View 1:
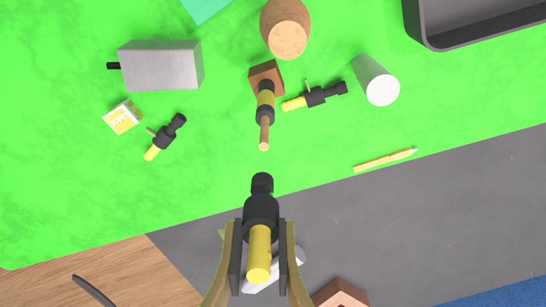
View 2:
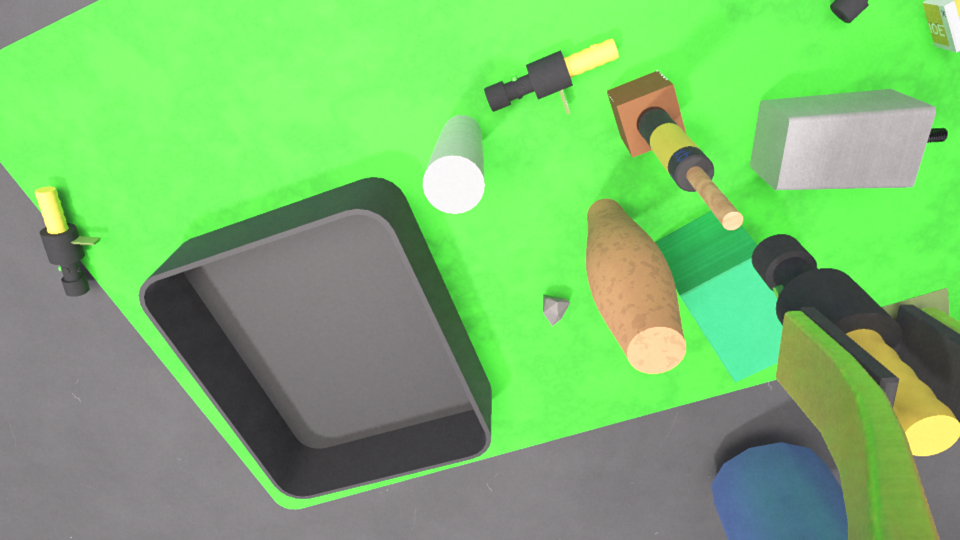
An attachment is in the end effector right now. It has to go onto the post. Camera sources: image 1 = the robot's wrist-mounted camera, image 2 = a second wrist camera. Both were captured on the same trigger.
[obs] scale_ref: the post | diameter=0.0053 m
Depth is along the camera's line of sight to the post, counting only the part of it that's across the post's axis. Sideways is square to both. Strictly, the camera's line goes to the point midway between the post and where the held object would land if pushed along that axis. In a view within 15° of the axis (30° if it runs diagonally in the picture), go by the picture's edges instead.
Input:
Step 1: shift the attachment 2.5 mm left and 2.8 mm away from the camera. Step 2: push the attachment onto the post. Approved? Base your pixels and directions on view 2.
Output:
Yes. It's already straight, so go ahead.
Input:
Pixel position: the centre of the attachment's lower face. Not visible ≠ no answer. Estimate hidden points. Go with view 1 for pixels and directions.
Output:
(262, 180)
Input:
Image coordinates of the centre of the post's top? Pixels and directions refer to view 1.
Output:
(263, 146)
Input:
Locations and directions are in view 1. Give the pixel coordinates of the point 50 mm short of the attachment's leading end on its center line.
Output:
(258, 263)
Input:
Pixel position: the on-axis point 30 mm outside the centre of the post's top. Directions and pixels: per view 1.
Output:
(262, 178)
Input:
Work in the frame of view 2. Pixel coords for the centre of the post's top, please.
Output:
(732, 220)
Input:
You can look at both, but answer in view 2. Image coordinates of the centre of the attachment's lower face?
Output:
(775, 254)
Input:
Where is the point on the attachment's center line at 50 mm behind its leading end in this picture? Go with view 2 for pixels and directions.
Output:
(908, 409)
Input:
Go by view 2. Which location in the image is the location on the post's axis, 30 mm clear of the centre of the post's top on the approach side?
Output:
(779, 277)
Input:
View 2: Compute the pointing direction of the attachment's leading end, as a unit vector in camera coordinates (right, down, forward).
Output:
[0.02, -0.49, 0.87]
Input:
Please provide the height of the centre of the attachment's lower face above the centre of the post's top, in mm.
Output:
26.2 mm
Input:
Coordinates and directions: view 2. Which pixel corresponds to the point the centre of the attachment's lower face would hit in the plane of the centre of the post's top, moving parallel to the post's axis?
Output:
(735, 207)
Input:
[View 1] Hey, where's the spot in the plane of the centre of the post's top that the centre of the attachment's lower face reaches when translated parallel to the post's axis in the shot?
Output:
(263, 152)
